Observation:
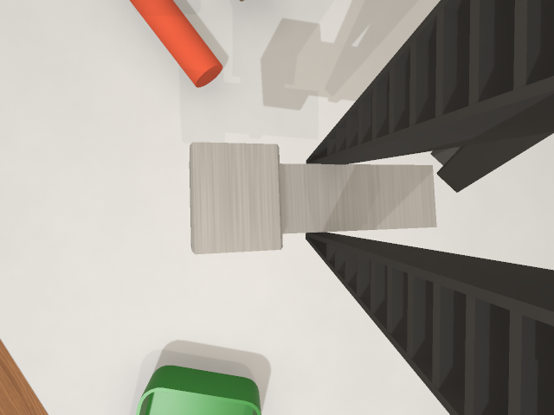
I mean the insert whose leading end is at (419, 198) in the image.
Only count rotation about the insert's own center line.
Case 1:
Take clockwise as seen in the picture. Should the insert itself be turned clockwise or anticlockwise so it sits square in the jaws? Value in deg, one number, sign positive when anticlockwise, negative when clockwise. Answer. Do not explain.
-5
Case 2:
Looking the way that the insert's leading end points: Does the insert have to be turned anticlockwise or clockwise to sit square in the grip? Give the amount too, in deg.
Clockwise, 5°
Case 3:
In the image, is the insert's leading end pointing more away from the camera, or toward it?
Away
